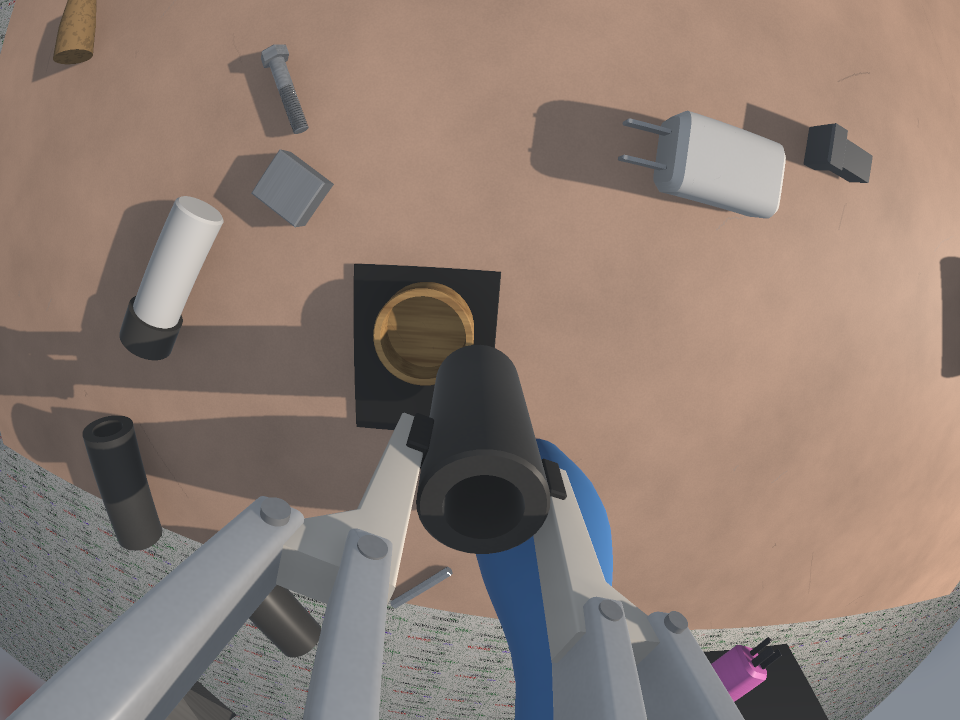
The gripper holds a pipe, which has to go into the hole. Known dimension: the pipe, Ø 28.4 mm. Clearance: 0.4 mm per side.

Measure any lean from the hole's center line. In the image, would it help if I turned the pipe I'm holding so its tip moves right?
Yes
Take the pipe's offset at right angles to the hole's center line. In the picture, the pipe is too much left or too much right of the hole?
Too much right
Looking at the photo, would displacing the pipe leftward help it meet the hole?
Yes
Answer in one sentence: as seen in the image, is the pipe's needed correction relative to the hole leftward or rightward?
Its needed correction is leftward.
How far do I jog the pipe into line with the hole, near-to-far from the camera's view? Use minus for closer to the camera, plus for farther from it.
-11.6 mm
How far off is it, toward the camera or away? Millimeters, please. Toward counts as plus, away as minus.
-11.6 mm
